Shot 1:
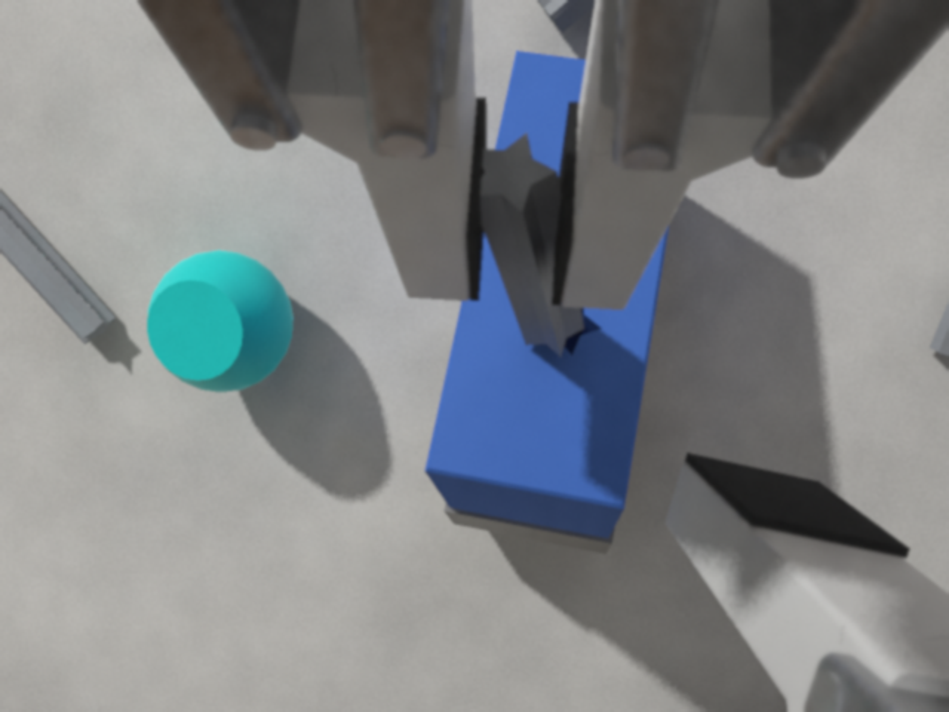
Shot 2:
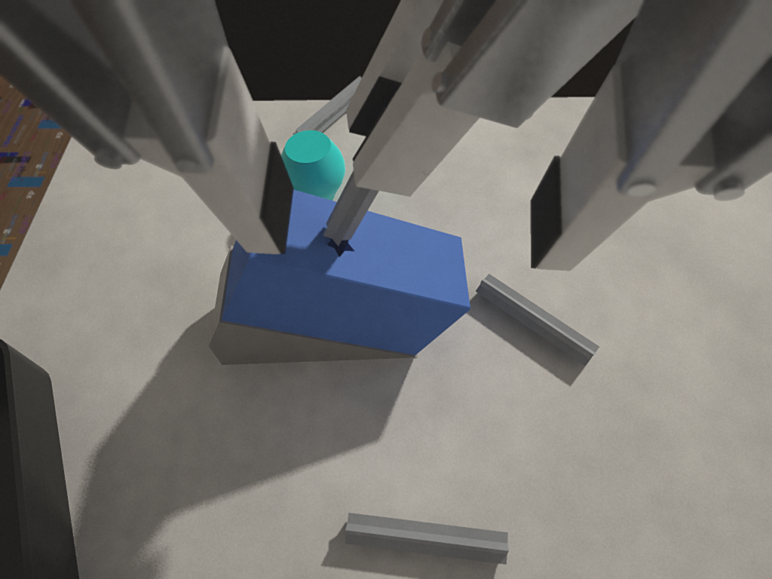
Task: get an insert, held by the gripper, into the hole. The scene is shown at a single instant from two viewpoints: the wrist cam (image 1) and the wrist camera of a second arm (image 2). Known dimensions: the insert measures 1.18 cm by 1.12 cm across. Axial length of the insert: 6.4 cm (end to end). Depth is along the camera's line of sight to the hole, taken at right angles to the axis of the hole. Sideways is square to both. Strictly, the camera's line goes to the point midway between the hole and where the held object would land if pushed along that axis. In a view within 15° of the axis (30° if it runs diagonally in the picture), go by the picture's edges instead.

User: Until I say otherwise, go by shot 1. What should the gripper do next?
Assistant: Tilt the insert's tail end 5.3° right, pivoting on its tip. Turn it 7.5° clockwise, as seen from its tail end. Shift the insert 2.8 mm right and 1.9 mm to the far side. Then slide it straight in.
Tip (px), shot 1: (552, 328)
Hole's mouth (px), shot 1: (566, 322)
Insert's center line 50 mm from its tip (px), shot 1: (522, 218)
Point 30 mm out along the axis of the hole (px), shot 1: (570, 264)
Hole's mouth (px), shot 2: (339, 243)
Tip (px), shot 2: (336, 234)
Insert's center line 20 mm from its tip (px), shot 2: (355, 199)
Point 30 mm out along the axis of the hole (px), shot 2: (370, 196)
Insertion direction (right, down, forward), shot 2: [-0.43, 0.49, 0.76]
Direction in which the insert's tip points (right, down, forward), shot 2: [-0.42, 0.56, 0.71]
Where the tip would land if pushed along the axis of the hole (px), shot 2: (334, 236)
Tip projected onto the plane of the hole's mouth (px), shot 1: (552, 331)
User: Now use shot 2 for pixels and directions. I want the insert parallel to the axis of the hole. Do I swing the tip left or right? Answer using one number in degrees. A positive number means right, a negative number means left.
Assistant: -2.7
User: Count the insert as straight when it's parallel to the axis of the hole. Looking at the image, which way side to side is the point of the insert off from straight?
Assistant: Right
